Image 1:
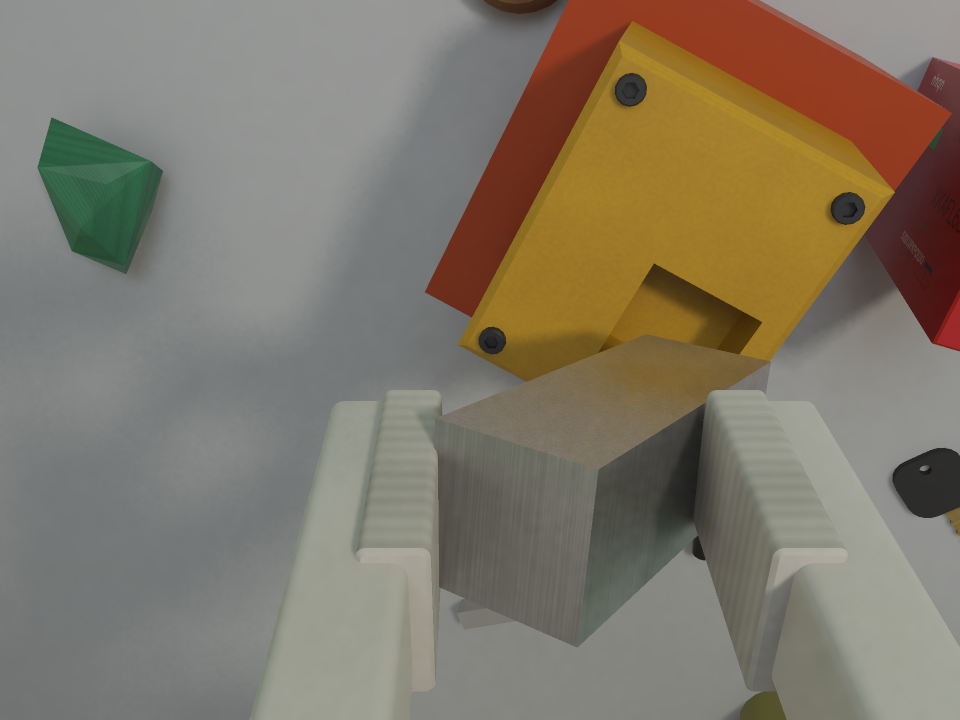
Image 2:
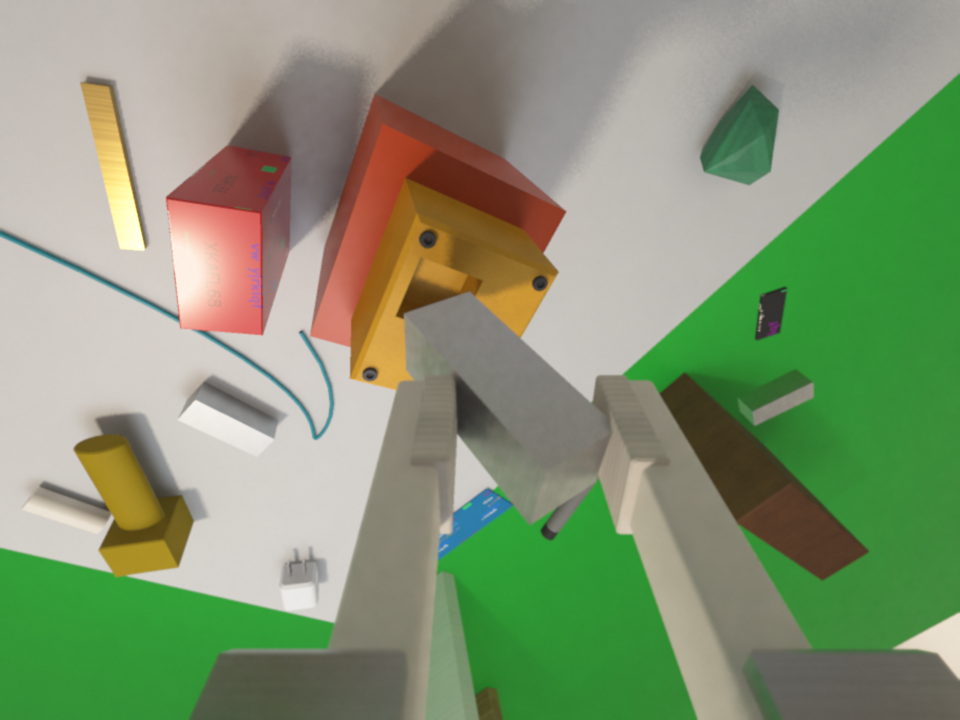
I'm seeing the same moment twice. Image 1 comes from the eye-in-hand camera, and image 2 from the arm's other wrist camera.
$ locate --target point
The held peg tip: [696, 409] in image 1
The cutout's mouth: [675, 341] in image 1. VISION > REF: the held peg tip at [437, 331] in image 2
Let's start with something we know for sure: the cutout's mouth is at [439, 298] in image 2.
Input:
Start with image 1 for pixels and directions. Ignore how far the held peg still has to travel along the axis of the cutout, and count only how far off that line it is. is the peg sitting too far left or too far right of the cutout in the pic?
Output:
too far right

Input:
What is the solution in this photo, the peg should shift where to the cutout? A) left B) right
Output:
A

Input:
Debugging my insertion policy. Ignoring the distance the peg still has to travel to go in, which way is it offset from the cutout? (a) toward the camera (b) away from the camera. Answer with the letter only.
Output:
b

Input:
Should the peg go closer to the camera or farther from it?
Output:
Closer

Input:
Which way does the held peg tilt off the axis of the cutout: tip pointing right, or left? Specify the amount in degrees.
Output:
Right, 22°

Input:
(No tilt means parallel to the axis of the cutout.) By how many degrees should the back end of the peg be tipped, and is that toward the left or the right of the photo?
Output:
22°, toward the right.

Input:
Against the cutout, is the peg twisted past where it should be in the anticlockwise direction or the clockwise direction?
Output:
anticlockwise

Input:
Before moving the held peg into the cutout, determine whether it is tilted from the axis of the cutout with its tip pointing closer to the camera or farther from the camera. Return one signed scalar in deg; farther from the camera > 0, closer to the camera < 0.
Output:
13
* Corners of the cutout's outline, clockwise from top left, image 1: [653, 263], [762, 322], [695, 415], [593, 360]
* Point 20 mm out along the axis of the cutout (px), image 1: [674, 389]
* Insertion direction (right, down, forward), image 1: [0.20, -0.41, 0.89]
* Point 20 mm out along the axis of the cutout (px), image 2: [448, 329]
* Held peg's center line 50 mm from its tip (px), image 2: [552, 455]
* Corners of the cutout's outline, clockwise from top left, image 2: [420, 257], [483, 280], [455, 335], [395, 316]
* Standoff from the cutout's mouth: 23.2 mm
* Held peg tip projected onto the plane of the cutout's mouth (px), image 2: [427, 295]
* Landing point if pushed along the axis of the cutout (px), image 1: [695, 351]
